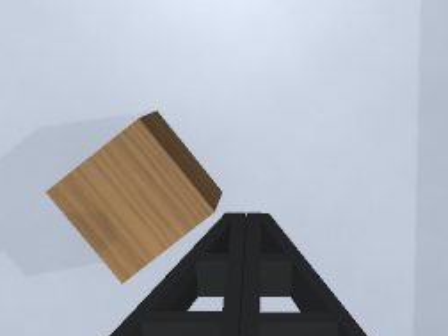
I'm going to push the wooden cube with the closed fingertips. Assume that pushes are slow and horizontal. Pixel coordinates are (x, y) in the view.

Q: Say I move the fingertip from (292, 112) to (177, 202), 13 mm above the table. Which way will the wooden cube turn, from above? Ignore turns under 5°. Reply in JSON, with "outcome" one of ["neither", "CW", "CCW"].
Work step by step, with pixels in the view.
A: In the view, it goes mostly left.
The center of mass is at (140, 192).
The push's line passes below the center of mass.
Pushing left, below the center of mass, turns it clockwise.
Answer: {"outcome": "CW"}
